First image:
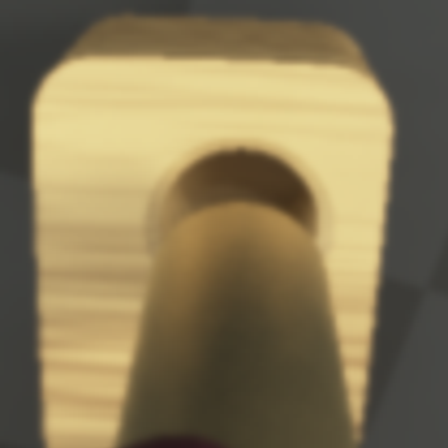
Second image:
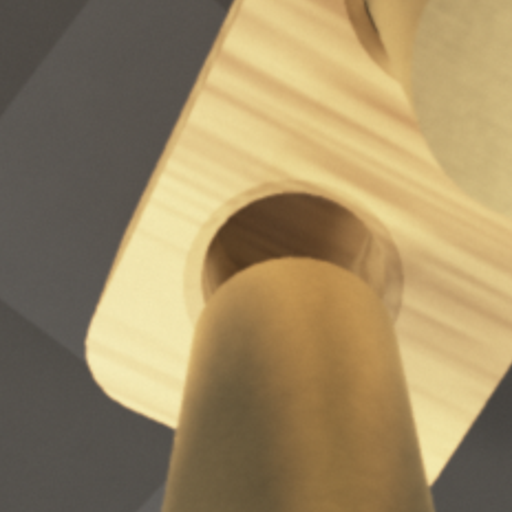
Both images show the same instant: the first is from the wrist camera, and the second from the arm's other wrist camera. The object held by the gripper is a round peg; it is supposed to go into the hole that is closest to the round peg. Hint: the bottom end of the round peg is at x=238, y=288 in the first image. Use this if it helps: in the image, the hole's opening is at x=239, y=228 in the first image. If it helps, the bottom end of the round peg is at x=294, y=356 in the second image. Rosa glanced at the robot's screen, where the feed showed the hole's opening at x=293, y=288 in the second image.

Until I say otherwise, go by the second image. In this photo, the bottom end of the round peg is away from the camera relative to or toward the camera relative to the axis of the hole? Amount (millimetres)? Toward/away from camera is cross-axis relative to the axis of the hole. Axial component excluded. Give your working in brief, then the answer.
The second image: leading end at x=294, y=356, hole at x=293, y=288
The first image: leading end at x=238, y=288, hole at x=239, y=228
Let g be the gap along the axis, d the offset away from the second image's camera, and s the offset to the right in the second image
s ≈ 0.0 mm
In the second image it looks 7.0 mm out along the axis: 0.34 g + 0.94 d = 7.0
In the first image it looks 7.1 mm out along the axis: 0.35 g - 0.84 d + 0.42 s = 7.1
Solving: g = 20.4 mm, d = 0.1 mm
=> away, 0.1 mm
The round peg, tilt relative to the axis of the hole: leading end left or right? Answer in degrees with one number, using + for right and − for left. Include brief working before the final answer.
Leading end at x=294, y=356
30 mm back along its center line: x=297, y=501
If it were straight, that would be at x=297, y=501
The difference has a component of 0.0 px right
At about 12.21 px/mm, that's 0.0 / 12.21 = 0.0 mm
Its tail end leans asin(0.0 / 30) = 0° that way
=> 0
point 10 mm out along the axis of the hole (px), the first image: x=239, y=255
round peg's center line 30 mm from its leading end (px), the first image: x=236, y=415
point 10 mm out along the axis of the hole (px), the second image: x=293, y=319
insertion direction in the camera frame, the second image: [0.00, -0.47, 0.88]
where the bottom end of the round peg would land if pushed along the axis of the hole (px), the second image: x=293, y=288
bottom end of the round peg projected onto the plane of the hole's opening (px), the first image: x=239, y=228
